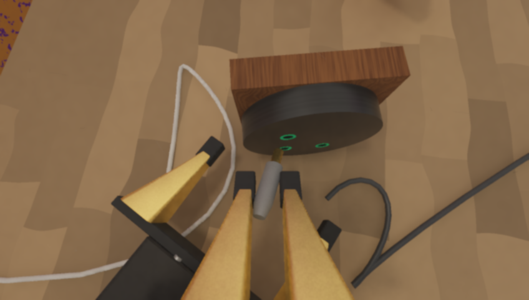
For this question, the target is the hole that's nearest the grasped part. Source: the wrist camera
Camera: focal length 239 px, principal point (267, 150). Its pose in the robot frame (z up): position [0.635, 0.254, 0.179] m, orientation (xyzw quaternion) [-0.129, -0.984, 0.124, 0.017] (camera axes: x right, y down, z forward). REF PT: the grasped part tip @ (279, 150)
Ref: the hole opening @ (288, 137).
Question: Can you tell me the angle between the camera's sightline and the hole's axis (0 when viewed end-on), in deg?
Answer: 73°
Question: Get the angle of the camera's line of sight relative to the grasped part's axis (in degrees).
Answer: 54°
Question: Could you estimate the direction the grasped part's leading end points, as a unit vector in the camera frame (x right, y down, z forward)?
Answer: [0.26, -0.78, 0.57]
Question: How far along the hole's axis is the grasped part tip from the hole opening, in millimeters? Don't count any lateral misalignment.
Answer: 7 mm
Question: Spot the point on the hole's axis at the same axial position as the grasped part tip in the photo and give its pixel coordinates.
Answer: (289, 149)
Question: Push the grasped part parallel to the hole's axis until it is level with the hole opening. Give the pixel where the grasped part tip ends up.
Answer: (277, 138)
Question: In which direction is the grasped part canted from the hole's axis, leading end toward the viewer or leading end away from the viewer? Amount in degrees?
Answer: Away, 24°
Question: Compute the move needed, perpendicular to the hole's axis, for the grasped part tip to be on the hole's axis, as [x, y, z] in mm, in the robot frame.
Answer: [-5.7, 1.0, -0.1]
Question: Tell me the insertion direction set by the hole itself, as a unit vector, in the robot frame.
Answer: [-0.17, -0.99, 0.00]
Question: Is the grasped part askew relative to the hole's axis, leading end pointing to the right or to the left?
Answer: Right
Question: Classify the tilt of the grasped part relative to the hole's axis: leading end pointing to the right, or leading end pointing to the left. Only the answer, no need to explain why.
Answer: Right
